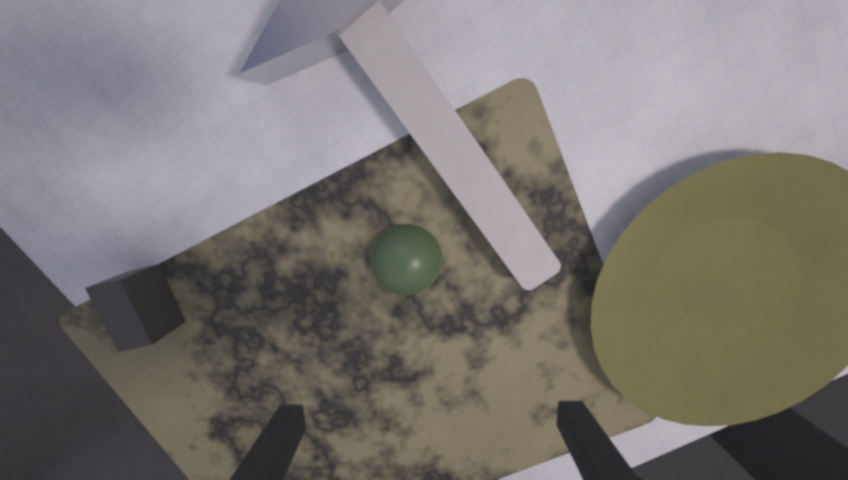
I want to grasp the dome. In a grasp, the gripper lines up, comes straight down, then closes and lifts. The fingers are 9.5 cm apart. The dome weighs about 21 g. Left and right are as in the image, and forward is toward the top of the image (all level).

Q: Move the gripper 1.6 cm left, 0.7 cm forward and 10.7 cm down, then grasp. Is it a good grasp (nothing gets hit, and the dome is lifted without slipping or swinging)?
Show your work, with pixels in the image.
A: Open fingertips: [334, 288] and [473, 286]
Their height above the table: 1.5 cm
Way in: clear.
The fingers overlap it by 0.9 cm from their tips.
They meet a corner or a slope.
That's too steep for friction to hold.
Answer: No

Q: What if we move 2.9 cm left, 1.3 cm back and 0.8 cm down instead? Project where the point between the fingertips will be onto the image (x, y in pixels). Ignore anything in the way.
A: [359, 425]

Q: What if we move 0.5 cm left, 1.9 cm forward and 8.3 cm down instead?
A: [420, 284]
